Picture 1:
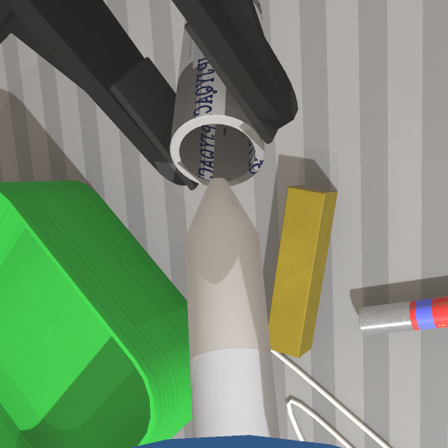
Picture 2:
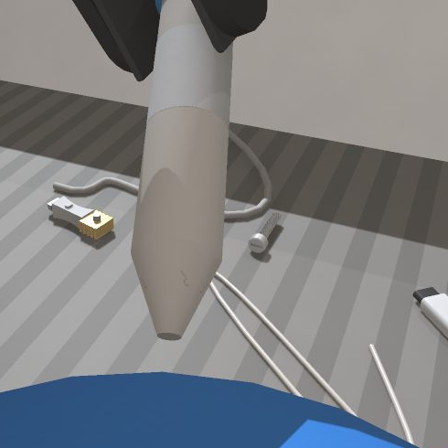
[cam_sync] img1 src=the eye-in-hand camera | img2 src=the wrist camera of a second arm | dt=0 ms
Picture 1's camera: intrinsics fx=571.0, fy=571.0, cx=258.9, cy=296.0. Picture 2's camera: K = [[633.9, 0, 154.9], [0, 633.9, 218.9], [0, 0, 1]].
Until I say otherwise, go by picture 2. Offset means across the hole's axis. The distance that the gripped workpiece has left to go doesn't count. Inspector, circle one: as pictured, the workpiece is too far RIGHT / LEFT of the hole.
Right

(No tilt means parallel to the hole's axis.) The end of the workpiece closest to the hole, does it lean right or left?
It leans left.

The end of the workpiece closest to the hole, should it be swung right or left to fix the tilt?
It should be swung right.

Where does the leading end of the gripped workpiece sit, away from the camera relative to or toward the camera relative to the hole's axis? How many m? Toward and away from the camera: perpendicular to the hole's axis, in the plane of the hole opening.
Away, 0.0017 m

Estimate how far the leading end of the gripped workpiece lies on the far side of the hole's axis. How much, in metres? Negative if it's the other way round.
0.0017

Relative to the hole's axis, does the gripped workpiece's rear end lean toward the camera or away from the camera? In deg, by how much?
Away, 12 degrees

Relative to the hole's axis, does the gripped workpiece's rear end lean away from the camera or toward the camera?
Away
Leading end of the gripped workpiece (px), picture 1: (218, 182)
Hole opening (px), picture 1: (217, 154)
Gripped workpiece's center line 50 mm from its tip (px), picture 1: (233, 393)
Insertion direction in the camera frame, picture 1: [-0.01, -0.83, 0.56]
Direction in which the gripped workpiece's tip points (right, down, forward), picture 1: [-0.09, -0.92, 0.37]
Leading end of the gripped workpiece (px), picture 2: (169, 336)
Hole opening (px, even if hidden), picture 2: (162, 380)
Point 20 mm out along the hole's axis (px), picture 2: (165, 262)
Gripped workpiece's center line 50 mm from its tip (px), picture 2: (189, 105)
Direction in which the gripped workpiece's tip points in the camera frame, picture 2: [-0.09, 0.88, -0.47]
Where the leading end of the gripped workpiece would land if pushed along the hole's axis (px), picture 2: (167, 381)
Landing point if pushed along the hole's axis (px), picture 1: (219, 160)
